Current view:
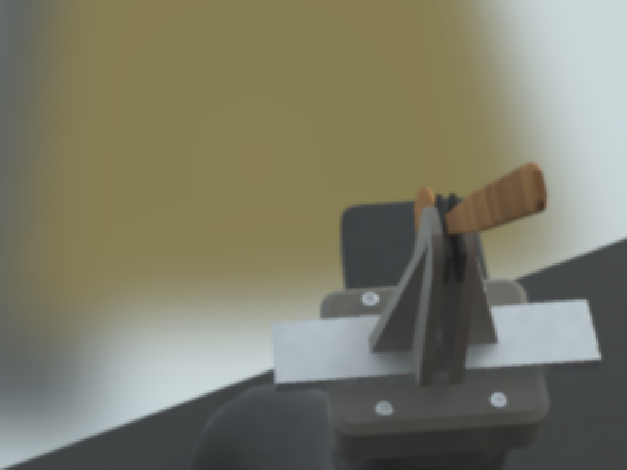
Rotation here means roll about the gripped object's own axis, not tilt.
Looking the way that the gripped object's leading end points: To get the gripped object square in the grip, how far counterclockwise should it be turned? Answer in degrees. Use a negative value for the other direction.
6
